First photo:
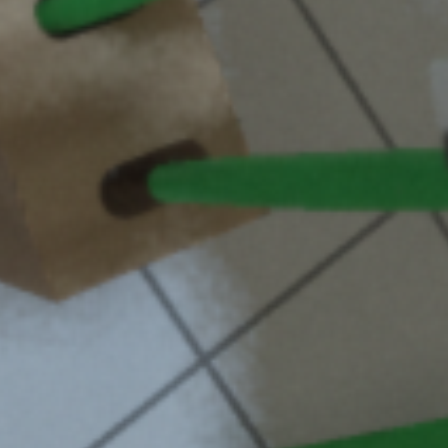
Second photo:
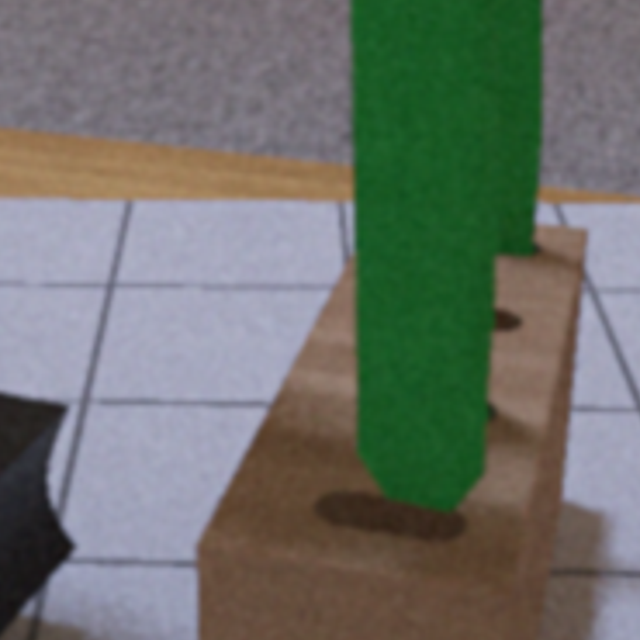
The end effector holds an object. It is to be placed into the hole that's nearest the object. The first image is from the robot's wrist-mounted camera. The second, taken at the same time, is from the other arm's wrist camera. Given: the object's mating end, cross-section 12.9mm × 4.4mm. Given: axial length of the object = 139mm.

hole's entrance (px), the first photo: [156, 179]
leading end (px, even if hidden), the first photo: [190, 178]
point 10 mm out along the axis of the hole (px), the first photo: [186, 180]
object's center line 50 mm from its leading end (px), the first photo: [376, 179]
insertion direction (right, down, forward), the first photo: [-0.24, 0.04, 0.97]
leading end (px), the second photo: [420, 498]
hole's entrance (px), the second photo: [389, 515]
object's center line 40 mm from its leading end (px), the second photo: [419, 98]
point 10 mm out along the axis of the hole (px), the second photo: [393, 427]
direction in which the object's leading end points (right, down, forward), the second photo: [0.06, 0.93, 0.36]
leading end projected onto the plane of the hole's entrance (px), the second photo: [418, 526]
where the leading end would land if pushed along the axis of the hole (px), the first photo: [180, 178]
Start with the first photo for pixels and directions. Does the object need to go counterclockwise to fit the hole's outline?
Yes
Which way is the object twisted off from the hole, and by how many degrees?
Clockwise, 14°
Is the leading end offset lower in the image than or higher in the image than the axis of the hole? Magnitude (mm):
higher, 0.2 mm
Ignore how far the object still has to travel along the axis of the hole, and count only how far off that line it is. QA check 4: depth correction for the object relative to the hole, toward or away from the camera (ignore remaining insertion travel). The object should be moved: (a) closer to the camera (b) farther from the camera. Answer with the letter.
a
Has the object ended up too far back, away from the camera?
Yes
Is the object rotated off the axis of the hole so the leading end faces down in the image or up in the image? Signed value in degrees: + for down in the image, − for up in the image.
1
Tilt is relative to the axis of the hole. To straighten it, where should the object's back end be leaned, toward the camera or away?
It should be leaned away from the camera.
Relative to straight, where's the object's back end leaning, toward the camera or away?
It's leaning toward the camera.
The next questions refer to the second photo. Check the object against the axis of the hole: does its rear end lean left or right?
left
